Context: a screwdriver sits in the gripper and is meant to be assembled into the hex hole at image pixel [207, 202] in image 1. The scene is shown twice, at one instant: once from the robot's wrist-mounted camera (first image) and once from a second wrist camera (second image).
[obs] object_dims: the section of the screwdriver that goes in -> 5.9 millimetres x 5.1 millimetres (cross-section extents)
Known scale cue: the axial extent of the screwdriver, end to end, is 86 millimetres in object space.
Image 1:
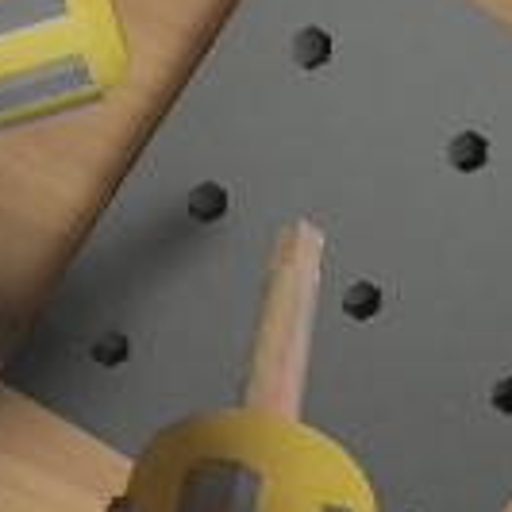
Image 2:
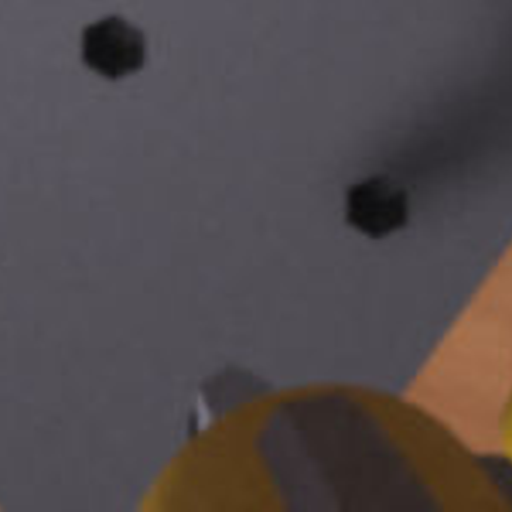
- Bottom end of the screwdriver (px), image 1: [300, 240]
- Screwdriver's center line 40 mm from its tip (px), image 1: [253, 485]
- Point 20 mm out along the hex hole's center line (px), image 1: [213, 235]
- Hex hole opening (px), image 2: [377, 206]
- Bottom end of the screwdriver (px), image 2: [232, 403]
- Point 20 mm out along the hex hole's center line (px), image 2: [371, 328]
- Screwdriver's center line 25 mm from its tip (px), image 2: [277, 501]
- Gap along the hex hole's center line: 28 mm
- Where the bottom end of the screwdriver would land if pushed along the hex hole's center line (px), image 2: [263, 220]
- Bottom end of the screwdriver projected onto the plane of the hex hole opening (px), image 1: [277, 192]

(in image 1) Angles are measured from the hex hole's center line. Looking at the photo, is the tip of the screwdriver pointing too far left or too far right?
It's pointing too far right.

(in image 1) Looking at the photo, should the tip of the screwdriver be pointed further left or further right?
It should be pointed further left.

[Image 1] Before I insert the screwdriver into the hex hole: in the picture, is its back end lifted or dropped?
Dropped

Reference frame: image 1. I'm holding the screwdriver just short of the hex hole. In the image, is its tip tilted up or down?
Up

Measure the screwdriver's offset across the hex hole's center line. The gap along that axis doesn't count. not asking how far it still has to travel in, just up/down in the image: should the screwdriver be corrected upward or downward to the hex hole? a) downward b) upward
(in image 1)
a

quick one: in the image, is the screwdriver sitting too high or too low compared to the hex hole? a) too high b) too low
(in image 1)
a
